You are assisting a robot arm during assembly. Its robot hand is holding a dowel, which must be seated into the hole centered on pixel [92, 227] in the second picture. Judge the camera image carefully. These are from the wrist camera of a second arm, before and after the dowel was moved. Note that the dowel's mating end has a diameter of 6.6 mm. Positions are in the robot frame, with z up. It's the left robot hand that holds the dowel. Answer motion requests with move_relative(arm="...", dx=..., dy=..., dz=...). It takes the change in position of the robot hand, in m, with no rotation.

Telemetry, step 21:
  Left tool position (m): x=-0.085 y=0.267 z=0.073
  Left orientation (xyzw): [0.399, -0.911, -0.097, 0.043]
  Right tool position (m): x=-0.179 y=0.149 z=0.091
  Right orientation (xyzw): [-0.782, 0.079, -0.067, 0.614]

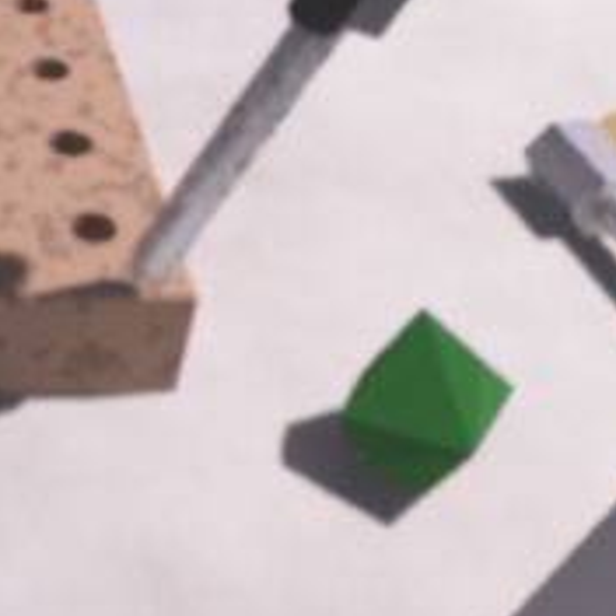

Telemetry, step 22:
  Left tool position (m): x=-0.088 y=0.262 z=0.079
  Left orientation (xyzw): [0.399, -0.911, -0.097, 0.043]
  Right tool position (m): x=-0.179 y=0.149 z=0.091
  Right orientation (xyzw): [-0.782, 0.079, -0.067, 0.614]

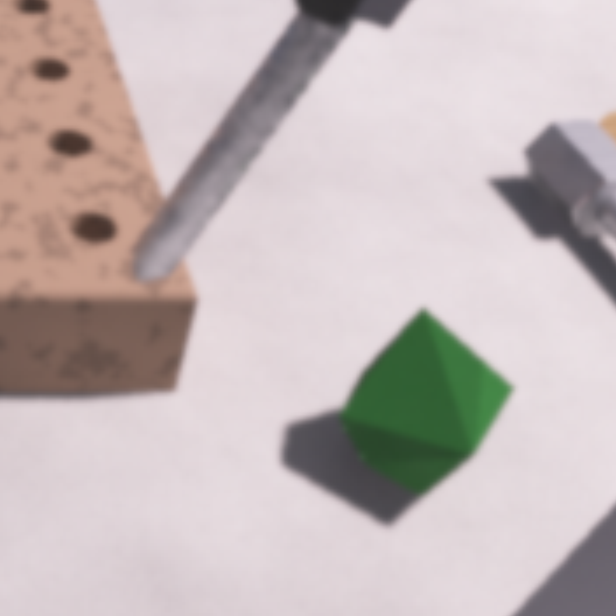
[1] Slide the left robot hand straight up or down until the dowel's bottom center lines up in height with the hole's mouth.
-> move_relative(arm="left", dx=0.000, dy=0.000, dz=-0.008)
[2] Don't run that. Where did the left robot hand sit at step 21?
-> x=-0.085 y=0.267 z=0.073
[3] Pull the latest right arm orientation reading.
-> [-0.782, 0.079, -0.067, 0.614]
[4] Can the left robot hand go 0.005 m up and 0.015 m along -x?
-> move_relative(arm="left", dx=-0.015, dy=0.000, dz=0.005)
